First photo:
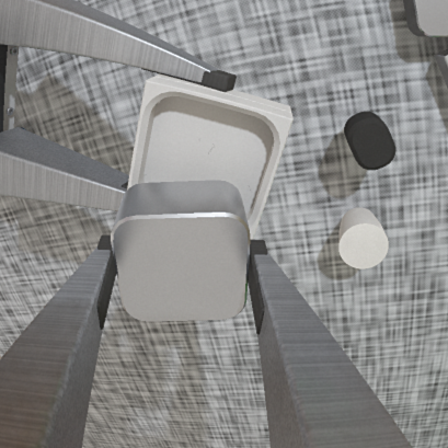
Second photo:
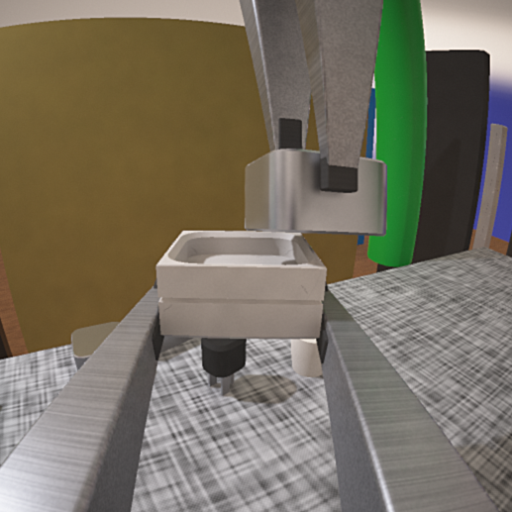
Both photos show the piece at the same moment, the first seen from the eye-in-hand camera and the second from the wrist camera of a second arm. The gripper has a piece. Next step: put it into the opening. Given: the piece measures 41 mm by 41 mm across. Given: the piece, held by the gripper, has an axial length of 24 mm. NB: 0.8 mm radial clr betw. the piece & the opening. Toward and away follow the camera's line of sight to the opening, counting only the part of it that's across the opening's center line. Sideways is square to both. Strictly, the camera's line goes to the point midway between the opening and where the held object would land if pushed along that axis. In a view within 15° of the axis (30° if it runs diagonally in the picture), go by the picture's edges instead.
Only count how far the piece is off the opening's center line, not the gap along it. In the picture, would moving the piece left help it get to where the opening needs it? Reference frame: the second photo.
Yes

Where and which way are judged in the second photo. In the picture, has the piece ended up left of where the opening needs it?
No

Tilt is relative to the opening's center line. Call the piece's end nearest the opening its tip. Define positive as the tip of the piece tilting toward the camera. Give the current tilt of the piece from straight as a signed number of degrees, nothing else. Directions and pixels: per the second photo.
10.7

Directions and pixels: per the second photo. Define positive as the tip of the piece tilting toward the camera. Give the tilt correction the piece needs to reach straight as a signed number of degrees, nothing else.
-10.7
